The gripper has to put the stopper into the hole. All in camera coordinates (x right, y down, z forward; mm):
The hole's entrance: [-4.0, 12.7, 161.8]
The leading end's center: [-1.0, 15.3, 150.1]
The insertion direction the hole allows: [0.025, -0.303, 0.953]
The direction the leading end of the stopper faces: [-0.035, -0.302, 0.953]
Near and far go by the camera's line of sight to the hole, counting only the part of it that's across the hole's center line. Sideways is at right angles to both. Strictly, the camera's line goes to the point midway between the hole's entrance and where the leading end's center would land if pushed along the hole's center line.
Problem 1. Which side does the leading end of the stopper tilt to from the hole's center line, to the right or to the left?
left

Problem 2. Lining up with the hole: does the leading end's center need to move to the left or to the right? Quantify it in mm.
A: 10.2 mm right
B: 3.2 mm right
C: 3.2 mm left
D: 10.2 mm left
C

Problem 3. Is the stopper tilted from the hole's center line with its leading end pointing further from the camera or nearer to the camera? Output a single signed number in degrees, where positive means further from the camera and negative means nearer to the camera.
0

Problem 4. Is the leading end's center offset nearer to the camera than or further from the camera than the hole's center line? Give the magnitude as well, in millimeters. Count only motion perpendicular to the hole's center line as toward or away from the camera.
nearer, 1.4 mm
